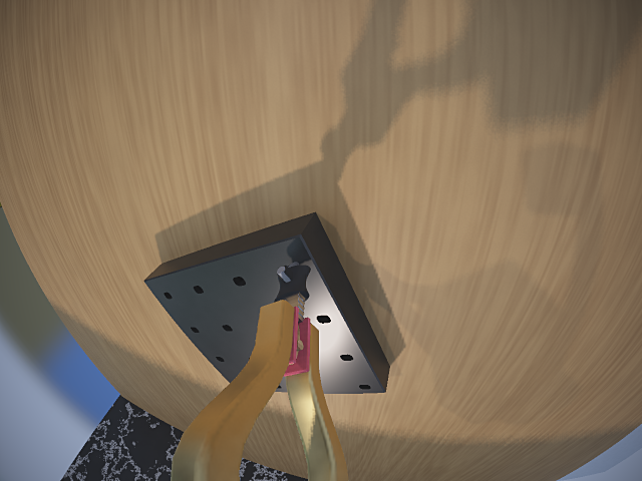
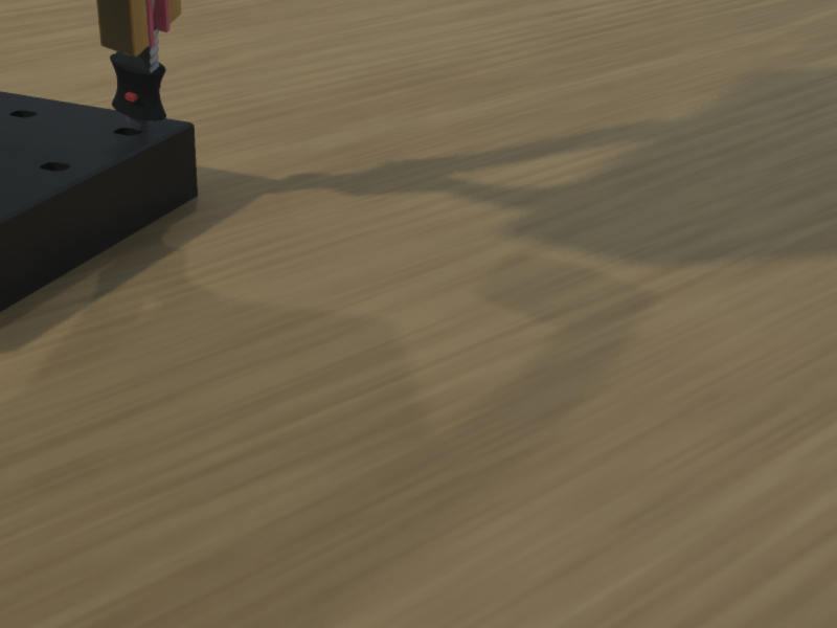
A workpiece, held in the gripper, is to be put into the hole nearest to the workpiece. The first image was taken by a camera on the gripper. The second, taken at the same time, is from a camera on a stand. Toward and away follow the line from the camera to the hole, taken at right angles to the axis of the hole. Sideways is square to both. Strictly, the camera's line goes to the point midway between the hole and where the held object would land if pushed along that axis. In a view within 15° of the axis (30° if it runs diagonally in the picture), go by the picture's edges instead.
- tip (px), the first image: x=294, y=264
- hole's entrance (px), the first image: x=294, y=269
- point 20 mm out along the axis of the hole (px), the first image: x=278, y=297
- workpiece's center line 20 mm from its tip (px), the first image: x=291, y=297
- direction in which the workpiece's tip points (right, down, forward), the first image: [0.01, -0.62, 0.78]
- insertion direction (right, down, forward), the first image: [0.27, -0.52, 0.81]
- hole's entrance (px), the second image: x=127, y=131
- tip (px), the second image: x=139, y=127
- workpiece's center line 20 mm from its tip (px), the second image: x=137, y=67
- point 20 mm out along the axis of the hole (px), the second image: x=122, y=63
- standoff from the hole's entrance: 0.7 mm
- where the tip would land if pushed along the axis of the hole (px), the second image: x=139, y=129
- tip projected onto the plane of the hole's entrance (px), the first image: x=295, y=263

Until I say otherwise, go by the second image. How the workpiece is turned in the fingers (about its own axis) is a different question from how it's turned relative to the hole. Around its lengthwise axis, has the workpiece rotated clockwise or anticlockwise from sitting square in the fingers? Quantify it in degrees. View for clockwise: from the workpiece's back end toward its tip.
0.0°

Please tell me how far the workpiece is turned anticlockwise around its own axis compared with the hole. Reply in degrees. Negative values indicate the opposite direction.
3.3

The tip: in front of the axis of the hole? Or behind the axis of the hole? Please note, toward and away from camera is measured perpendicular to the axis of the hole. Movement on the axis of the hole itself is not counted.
behind

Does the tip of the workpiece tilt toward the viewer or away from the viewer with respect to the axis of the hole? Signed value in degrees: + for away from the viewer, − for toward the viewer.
16.4

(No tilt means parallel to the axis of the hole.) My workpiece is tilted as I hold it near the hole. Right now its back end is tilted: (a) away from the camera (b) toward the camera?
b
